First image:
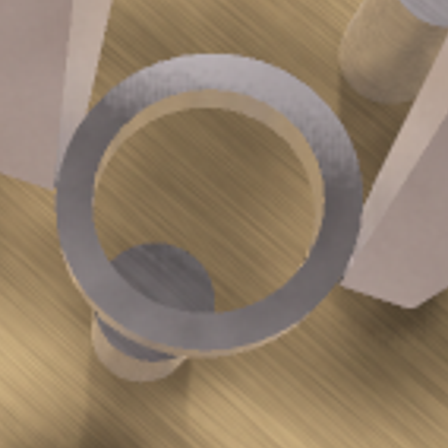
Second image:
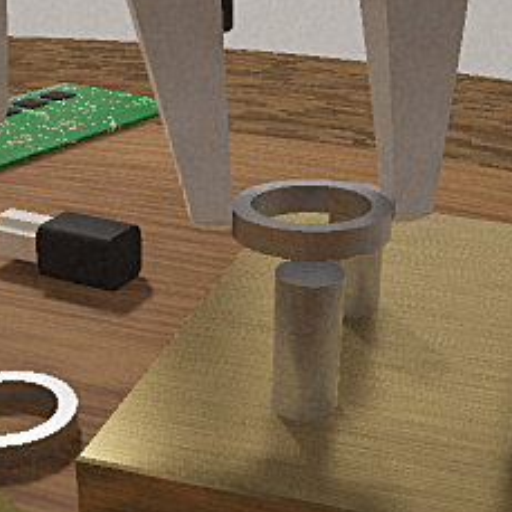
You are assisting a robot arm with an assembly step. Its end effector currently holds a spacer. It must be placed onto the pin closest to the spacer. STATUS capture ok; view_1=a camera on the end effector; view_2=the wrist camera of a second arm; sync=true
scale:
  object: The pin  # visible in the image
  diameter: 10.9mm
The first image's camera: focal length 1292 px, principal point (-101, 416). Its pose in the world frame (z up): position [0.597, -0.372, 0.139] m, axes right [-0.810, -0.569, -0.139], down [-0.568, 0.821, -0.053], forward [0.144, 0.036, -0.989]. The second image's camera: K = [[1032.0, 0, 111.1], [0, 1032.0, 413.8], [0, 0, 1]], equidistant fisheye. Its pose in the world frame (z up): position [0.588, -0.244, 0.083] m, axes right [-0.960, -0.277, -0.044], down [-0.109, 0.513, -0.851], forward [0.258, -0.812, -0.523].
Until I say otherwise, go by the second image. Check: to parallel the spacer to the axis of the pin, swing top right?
yes
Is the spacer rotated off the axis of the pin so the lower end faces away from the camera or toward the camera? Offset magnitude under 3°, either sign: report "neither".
neither
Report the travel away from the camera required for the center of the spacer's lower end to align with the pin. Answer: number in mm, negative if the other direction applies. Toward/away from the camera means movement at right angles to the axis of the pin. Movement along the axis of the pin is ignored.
-8.3
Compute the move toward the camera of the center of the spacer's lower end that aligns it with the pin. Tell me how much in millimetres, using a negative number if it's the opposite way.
8.3
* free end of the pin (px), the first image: (154, 302)
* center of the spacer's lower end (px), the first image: (202, 214)
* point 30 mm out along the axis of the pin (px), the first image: (178, 240)
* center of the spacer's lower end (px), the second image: (311, 232)
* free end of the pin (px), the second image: (310, 272)
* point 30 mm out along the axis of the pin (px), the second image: (316, 80)
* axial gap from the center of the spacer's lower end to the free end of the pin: 3.3 mm
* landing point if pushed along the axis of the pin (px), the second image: (310, 251)
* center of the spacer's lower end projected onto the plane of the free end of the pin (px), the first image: (198, 221)
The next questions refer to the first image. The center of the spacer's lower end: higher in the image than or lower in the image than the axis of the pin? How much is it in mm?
higher, 7.2 mm
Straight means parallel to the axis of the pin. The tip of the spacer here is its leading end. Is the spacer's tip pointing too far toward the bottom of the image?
Yes
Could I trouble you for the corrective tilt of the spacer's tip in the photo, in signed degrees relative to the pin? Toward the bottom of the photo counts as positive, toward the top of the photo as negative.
-2°
